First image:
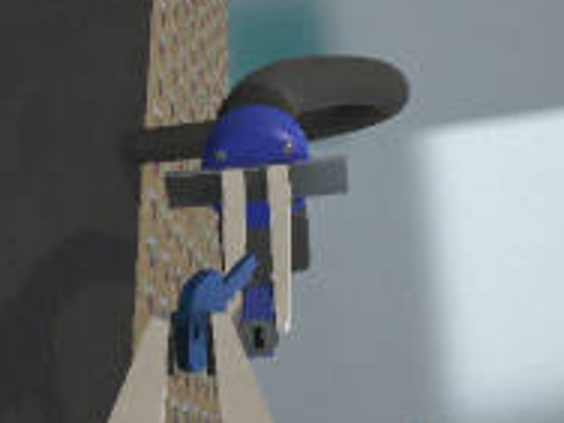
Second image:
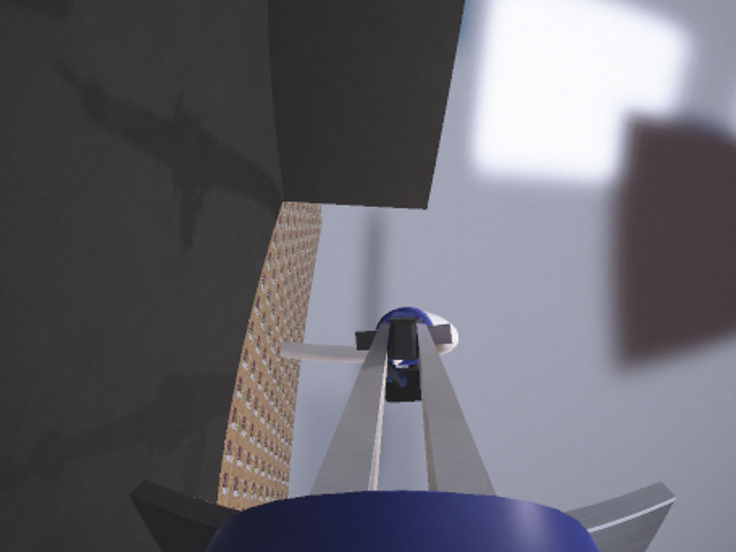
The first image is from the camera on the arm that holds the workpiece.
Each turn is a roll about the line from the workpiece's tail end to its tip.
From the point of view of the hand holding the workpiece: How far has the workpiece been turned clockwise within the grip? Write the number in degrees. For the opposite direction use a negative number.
-1
